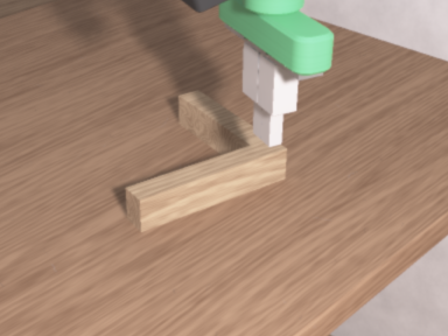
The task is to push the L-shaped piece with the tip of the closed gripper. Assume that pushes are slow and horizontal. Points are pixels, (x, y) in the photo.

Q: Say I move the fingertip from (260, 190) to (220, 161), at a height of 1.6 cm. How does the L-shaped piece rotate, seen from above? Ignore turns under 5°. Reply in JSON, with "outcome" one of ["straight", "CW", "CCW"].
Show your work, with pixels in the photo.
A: In the photo, it goes mostly left.
The center of mass is at (215, 158).
The push's line passes through the center of mass.
Pushing left, through the center of mass, slides it with almost no turn.
Answer: {"outcome": "straight"}
